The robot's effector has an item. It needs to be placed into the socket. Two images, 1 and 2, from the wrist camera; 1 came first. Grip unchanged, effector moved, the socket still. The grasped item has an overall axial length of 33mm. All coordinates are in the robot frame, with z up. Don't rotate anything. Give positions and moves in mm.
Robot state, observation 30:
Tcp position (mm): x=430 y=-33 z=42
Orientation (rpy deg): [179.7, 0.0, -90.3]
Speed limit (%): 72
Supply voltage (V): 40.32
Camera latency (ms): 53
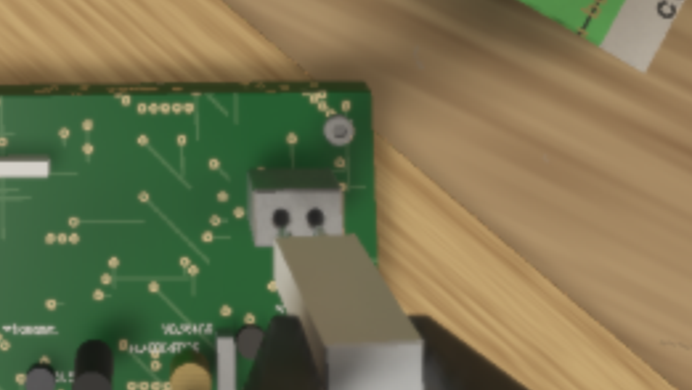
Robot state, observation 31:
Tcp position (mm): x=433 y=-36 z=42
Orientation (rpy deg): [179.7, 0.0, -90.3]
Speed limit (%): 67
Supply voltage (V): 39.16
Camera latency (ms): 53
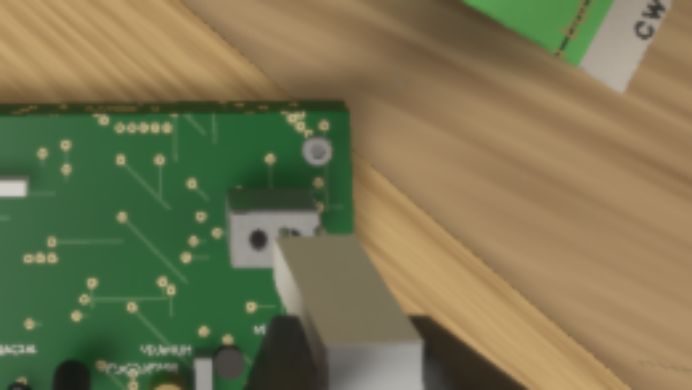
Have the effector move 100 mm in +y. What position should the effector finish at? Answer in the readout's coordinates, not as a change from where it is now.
x=433 y=64 z=42
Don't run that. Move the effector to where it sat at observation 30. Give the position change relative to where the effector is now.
x=-3 y=3 z=0
